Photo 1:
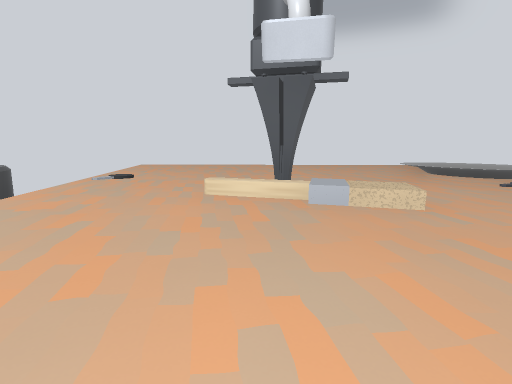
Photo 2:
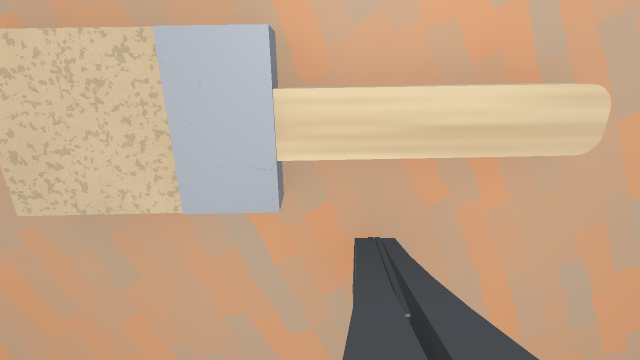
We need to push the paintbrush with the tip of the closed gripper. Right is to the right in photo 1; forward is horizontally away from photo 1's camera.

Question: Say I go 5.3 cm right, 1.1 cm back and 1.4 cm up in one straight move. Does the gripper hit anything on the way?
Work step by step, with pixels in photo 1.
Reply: Path of the gripper's tip: (282, 182) to (345, 168)
Height above the table: 0.6 cm to 2.1 cm
Nothing is in the way.
Answer: No.
